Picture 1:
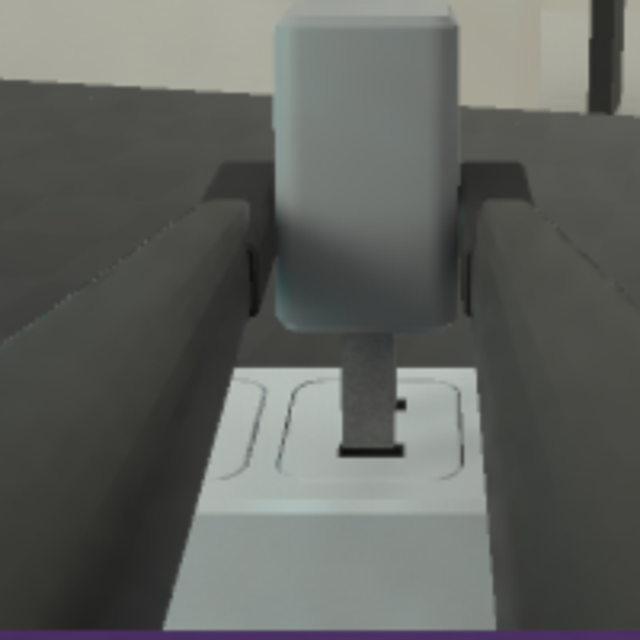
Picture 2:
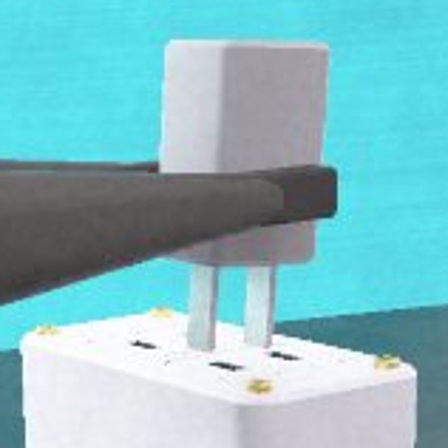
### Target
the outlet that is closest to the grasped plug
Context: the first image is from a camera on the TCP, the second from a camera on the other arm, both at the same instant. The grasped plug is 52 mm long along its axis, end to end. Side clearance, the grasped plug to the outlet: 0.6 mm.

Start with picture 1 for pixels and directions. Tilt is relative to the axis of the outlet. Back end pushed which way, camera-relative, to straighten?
Toward the camera.
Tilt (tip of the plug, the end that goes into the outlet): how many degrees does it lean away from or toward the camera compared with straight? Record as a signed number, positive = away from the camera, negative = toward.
-4°
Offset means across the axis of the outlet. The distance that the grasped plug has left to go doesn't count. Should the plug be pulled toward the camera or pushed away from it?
pushed
